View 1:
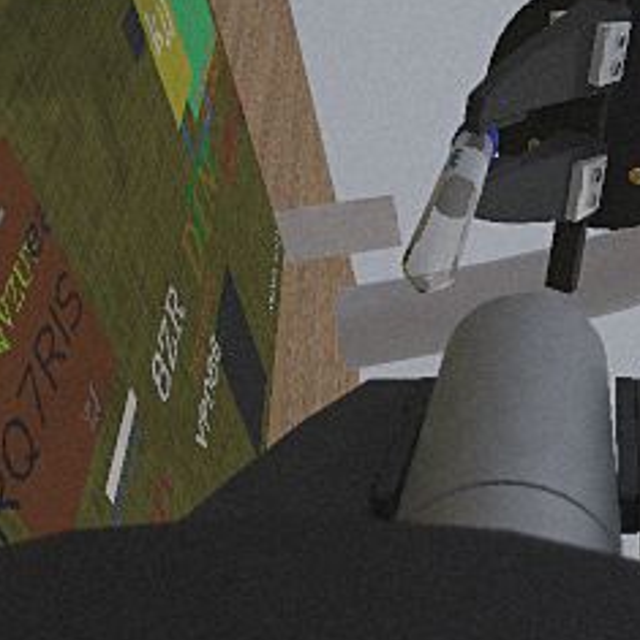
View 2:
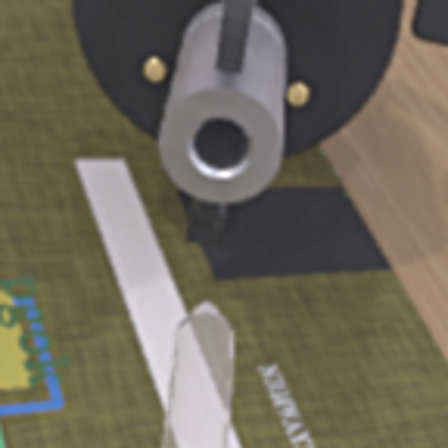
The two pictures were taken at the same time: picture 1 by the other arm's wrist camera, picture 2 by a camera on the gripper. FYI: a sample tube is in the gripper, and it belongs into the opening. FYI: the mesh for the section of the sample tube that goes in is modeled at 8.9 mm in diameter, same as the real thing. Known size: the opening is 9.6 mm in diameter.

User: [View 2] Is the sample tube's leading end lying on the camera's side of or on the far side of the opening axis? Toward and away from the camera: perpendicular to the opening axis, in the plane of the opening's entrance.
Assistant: far side

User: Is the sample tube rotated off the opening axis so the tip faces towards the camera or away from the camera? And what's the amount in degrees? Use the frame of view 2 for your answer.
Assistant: 0°
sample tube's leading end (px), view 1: x=422, y=286
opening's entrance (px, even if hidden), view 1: x=525, y=369
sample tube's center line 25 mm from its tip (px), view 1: x=444, y=227
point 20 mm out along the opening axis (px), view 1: x=531, y=304
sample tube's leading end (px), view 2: x=206, y=307
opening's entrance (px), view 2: x=220, y=147
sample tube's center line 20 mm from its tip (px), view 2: x=200, y=384
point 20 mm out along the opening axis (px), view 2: x=213, y=202
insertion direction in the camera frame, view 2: [0.02, -0.60, 0.80]
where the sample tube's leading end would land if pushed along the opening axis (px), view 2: x=216, y=234
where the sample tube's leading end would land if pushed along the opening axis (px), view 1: x=391, y=361
